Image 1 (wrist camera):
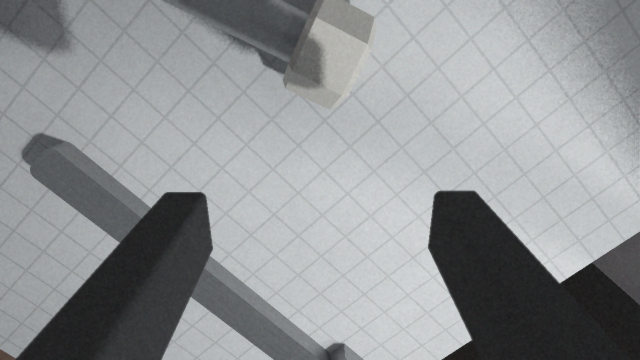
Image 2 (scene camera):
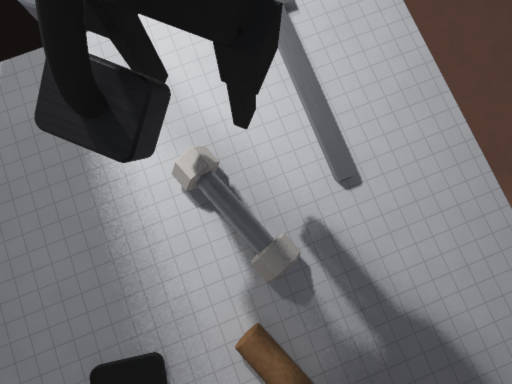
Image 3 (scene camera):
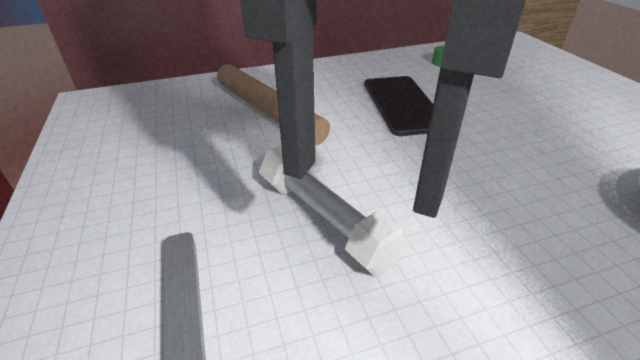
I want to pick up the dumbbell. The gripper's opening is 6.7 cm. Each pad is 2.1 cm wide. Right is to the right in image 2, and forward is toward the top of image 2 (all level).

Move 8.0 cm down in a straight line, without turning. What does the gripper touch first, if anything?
Nothing
